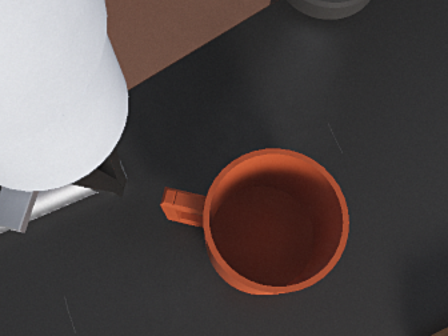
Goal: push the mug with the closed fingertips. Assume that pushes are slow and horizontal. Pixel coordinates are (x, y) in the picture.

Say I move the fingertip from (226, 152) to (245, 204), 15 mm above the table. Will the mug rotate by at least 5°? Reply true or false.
false

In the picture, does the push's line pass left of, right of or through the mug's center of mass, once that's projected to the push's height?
Through it

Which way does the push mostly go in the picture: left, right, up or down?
down
